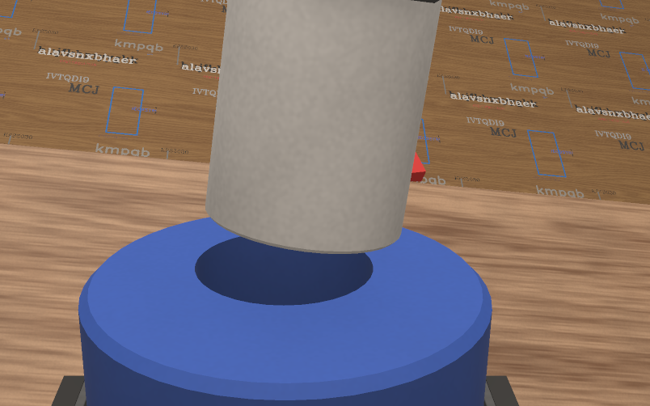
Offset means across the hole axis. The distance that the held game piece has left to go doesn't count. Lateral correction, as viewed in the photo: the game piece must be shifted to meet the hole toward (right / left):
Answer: Left
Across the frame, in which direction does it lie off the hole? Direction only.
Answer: right
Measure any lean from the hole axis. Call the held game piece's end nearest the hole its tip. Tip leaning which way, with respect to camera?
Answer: Toward the camera.
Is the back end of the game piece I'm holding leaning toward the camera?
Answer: No.
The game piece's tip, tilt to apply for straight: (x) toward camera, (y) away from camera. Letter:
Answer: y
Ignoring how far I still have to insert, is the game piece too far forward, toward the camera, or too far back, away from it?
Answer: It's too far forward.
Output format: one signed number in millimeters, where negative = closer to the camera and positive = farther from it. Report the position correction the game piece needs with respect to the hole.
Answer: 9
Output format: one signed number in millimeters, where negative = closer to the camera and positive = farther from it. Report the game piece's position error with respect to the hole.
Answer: -9
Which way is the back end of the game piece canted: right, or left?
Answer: It's canted right.
